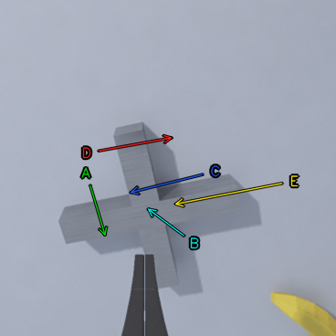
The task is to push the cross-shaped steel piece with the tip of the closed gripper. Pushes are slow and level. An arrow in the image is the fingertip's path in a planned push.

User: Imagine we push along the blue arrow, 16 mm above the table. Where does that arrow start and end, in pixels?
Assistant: From (202, 174) to (131, 192)

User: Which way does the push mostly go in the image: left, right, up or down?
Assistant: left

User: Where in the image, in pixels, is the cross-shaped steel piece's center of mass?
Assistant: (148, 208)

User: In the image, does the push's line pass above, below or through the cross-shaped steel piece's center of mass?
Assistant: Above it

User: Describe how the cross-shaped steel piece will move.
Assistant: It slides, and turns counterclockwise by about 15° (seen from above).
